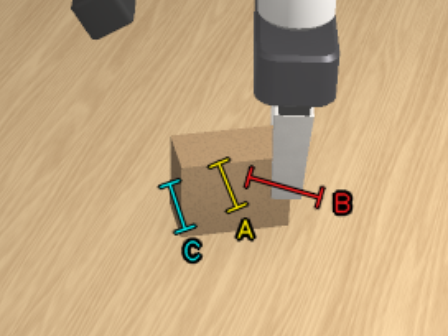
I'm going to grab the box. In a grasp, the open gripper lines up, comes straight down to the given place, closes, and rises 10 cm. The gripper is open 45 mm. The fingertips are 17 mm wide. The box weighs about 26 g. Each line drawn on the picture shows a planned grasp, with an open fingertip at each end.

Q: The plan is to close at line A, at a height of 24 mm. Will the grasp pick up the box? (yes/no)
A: yes
